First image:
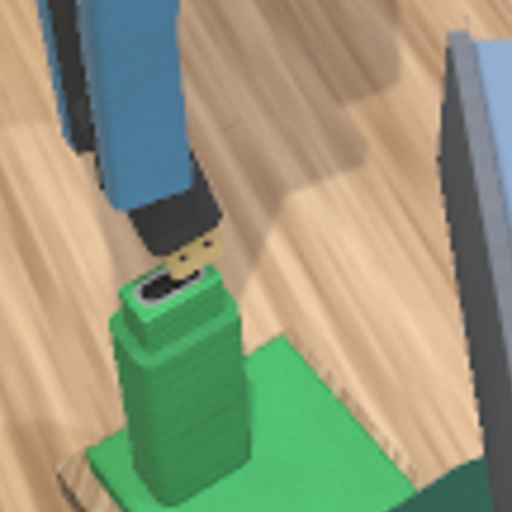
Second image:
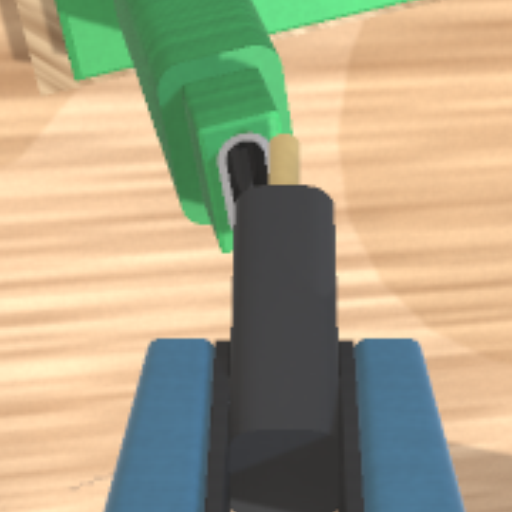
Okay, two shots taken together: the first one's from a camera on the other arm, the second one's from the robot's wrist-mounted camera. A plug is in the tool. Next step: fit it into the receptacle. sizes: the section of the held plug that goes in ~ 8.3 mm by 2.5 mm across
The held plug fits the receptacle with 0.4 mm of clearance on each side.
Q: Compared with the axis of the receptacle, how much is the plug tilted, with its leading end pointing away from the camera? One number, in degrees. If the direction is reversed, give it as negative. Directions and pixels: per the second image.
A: -7
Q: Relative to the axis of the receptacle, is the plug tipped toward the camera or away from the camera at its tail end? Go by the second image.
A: Away
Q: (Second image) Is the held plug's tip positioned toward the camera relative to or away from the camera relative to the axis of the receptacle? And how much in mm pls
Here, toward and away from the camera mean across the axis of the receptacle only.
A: Toward, 3 mm
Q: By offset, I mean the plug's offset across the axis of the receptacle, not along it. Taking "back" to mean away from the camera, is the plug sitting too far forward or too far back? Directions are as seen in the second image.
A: too far forward
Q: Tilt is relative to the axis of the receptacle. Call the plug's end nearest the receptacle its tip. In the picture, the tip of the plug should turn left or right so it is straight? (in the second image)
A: left
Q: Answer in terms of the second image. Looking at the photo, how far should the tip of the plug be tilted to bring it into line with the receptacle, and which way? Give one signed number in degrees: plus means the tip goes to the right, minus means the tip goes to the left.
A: -16°
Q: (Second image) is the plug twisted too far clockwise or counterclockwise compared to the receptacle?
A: clockwise
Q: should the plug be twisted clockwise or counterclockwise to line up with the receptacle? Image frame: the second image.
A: counterclockwise
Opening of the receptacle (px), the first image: (170, 281)
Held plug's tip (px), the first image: (199, 262)
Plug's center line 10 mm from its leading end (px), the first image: (174, 211)
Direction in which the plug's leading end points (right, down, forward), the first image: [0.34, 0.69, 0.64]
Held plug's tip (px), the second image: (284, 170)
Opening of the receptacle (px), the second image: (250, 186)
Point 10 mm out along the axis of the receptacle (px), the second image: (277, 253)
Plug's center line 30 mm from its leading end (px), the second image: (284, 470)
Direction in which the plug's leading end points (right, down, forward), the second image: [0.00, -0.75, 0.66]
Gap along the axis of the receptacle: 4 mm
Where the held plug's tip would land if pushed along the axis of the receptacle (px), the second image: (272, 144)
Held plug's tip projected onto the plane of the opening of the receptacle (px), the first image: (201, 281)
